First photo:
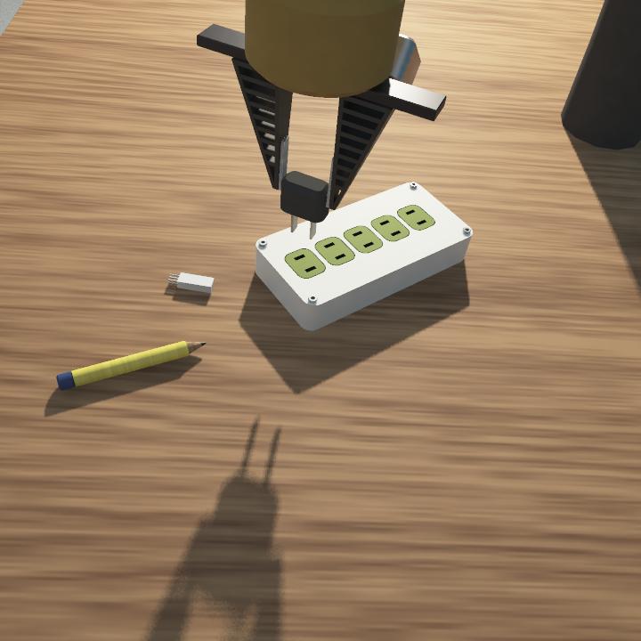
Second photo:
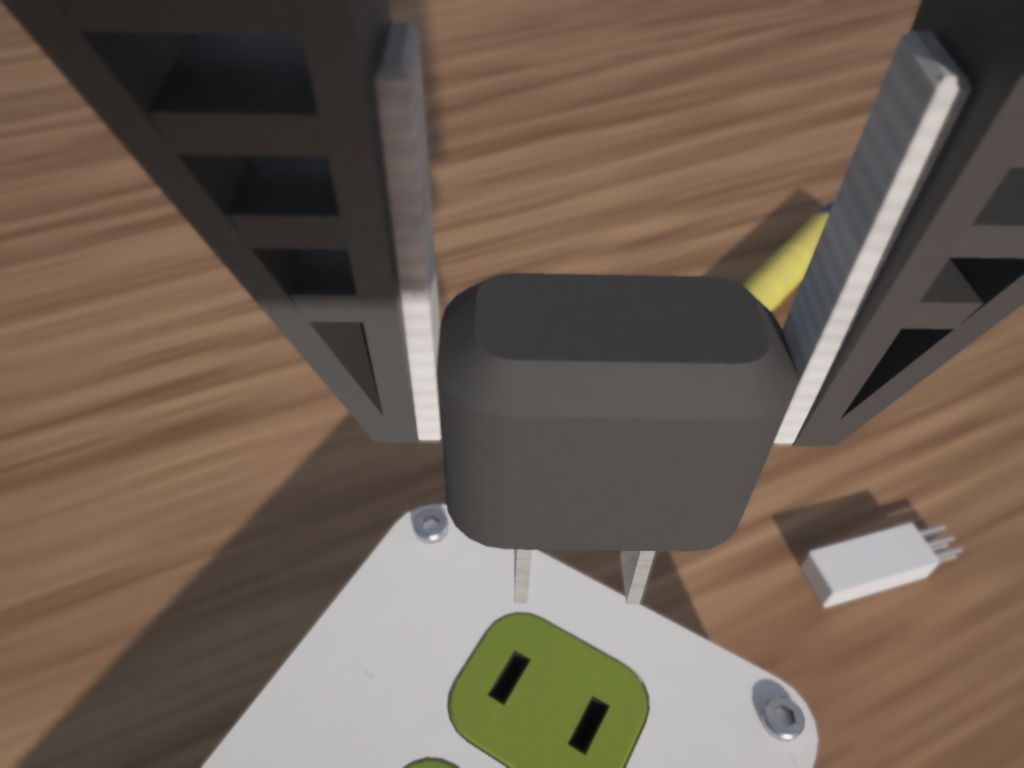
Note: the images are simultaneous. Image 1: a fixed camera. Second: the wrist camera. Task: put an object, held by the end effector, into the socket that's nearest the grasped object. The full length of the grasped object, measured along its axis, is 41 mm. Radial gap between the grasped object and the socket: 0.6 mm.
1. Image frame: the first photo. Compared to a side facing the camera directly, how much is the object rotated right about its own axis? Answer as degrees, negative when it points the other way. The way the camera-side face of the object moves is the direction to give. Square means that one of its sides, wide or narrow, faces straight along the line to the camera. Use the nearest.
-23

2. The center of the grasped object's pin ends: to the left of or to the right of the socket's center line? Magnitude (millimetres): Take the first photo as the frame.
3 mm left

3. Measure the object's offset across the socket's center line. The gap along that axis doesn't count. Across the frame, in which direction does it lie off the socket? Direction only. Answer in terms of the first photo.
left

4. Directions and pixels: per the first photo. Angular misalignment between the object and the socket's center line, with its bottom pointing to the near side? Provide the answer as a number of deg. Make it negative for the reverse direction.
-3

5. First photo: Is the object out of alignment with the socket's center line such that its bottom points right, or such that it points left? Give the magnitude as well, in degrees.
1 degree right

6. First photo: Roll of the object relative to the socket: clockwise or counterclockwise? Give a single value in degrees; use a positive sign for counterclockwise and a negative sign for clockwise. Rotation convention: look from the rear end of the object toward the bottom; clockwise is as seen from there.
31

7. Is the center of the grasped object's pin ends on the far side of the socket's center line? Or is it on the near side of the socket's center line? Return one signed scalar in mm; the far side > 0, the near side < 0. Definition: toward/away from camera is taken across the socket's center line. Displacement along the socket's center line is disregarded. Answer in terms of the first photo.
-3

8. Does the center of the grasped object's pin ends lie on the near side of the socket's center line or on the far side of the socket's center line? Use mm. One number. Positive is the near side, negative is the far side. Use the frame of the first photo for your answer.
3
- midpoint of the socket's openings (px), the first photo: (305,263)
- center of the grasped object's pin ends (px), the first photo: (303,233)
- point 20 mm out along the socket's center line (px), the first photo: (307,240)
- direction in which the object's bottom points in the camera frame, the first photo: [-0.07, 0.62, 0.78]
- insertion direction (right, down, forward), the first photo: [-0.09, 0.65, 0.75]
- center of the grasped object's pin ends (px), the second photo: (574,580)
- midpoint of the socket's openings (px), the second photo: (548,700)
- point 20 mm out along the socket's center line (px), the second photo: (558,642)
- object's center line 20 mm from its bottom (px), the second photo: (592,475)
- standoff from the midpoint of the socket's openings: 28 mm
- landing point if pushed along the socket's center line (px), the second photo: (558,671)
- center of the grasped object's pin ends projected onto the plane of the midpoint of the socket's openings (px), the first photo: (300,266)
